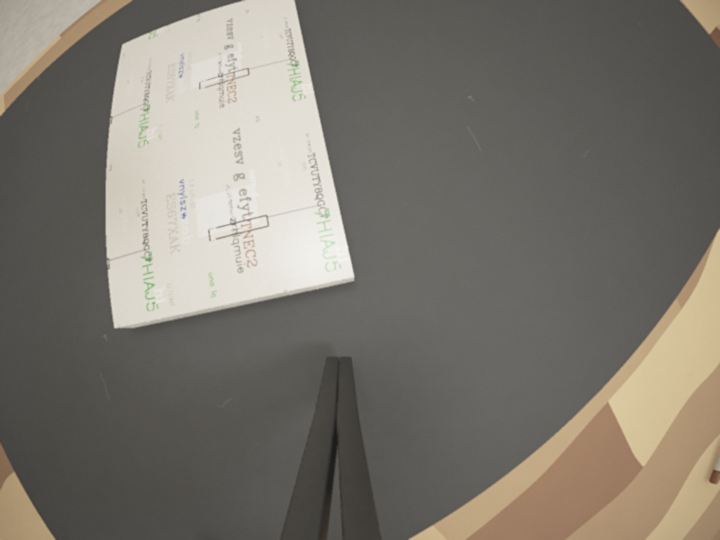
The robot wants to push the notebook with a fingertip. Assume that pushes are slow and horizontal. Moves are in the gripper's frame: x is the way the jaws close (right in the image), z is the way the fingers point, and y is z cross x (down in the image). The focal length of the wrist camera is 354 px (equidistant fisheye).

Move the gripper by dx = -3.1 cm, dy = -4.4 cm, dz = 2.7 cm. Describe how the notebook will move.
It slides along with almost no turn.

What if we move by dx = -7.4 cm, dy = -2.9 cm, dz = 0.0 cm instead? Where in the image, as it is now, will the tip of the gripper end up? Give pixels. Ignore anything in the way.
(129, 298)
